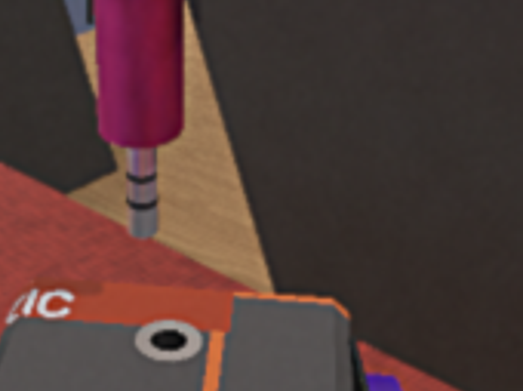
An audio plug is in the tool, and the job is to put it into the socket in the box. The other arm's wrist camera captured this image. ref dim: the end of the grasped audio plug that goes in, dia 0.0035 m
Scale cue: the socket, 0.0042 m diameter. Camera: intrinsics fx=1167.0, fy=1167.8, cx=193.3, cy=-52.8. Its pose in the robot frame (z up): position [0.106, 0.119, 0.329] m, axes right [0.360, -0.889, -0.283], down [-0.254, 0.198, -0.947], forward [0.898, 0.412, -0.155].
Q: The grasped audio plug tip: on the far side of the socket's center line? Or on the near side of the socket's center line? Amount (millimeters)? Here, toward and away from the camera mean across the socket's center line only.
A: Far side, 8.4 mm
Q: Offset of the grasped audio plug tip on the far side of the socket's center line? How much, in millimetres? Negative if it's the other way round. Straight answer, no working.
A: 8.4
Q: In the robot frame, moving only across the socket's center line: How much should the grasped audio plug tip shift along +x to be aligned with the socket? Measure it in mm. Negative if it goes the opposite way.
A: -6.6
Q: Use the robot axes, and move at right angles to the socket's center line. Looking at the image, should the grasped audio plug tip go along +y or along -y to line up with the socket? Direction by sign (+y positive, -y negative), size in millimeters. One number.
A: -5.8
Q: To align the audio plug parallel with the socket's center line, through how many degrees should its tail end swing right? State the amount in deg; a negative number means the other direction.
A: 1.4
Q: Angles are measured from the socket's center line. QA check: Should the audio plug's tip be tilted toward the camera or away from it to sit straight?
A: The tip should be tilted 4.7° toward the camera.
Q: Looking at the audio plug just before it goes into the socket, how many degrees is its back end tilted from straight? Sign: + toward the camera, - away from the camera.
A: +4.7°
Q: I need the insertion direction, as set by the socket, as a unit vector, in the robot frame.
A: [0.00, 0.33, -0.94]
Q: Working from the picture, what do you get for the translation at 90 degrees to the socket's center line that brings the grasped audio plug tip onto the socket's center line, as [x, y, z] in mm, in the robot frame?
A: [-6.6, -5.8, -2.0]
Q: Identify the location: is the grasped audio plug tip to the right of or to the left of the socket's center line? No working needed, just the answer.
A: Left
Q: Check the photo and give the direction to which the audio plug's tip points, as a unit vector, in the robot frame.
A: [0.09, 0.34, -0.94]
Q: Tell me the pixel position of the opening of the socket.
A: [168, 340]
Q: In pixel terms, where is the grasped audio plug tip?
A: [142, 233]
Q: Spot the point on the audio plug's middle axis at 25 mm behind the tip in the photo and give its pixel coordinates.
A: [139, 37]
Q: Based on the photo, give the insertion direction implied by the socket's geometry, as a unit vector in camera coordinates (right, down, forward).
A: [-0.03, 0.96, 0.28]
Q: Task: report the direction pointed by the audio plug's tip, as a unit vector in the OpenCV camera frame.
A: [0.00, 0.93, 0.36]
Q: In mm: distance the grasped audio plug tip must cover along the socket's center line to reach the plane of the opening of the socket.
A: 8.4 mm
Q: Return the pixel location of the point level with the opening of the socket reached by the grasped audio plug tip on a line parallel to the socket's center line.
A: [141, 296]
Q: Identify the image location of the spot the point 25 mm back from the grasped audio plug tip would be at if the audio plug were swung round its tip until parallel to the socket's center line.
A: [145, 29]
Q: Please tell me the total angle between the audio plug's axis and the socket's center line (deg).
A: 4.9°
